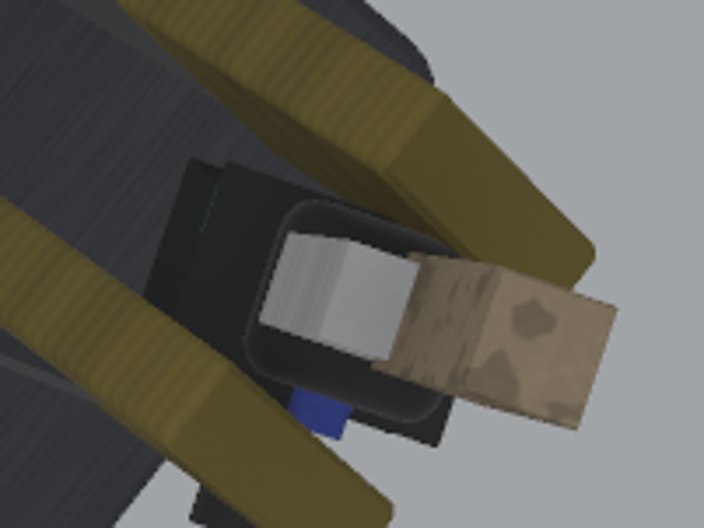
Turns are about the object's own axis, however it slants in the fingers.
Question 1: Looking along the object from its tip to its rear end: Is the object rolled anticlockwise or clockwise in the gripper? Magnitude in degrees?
19.5 degrees anticlockwise
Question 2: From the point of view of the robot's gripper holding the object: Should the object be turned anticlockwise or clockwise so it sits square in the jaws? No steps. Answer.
anticlockwise
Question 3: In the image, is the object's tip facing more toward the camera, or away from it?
toward
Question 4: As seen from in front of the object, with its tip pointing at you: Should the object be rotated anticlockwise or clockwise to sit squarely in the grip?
clockwise
